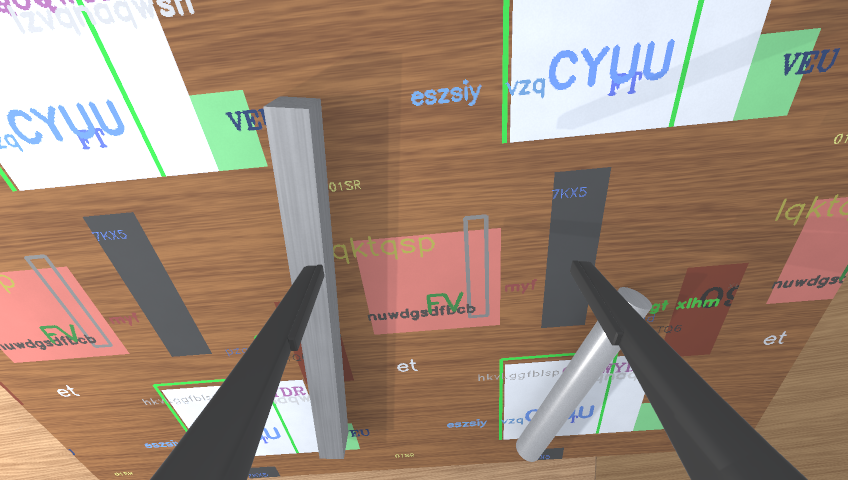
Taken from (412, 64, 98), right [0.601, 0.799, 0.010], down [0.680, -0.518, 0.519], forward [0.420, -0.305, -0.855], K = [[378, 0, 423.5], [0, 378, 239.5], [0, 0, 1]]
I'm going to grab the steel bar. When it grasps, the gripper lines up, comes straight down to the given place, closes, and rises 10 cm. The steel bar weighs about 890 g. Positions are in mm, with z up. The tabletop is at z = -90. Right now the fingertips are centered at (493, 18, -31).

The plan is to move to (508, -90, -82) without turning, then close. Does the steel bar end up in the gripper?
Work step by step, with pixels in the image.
Open fingertips: (237, 321) and (399, 318)
Their height above the table: 8 mm
Way in: clear.
The fingers overlap it by 15 mm from their tips.
Width at the pads: 19 mm
Once gripped, the pads press on it head-on.
Weight: about 890 g
Center of mass: (320, 323), 0 mm horizontally from the middle of where it's gripped
The pads can hold that.
Answer: Yes.
